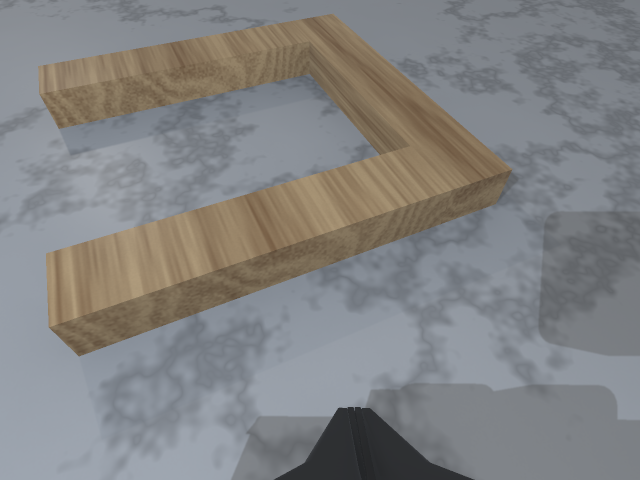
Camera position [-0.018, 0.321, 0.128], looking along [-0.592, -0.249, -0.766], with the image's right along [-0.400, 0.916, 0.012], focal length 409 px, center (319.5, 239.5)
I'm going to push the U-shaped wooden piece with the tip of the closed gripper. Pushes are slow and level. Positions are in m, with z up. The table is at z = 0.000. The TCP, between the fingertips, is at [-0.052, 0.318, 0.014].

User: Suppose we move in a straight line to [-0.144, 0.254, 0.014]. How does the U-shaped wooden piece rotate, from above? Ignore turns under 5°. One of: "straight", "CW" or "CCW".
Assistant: straight
